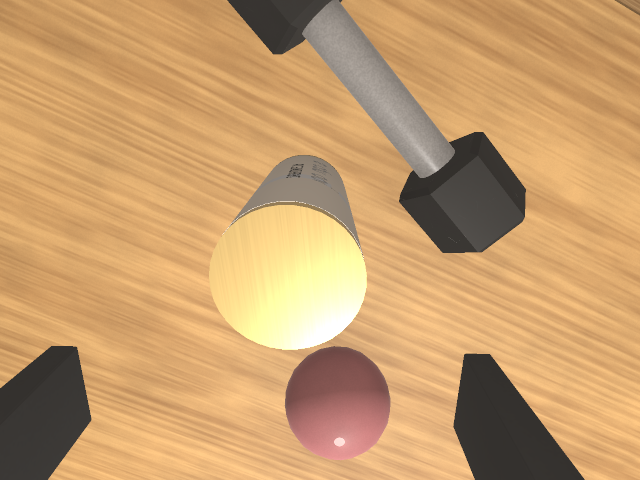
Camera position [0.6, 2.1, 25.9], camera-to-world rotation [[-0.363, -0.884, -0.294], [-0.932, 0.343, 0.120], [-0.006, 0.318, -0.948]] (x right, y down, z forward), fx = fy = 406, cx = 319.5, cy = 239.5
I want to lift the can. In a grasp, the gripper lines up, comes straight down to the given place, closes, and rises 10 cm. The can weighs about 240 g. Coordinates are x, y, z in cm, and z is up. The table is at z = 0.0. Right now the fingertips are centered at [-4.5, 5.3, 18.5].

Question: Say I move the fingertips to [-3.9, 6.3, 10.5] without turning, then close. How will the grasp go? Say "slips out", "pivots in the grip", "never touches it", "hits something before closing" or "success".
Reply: success
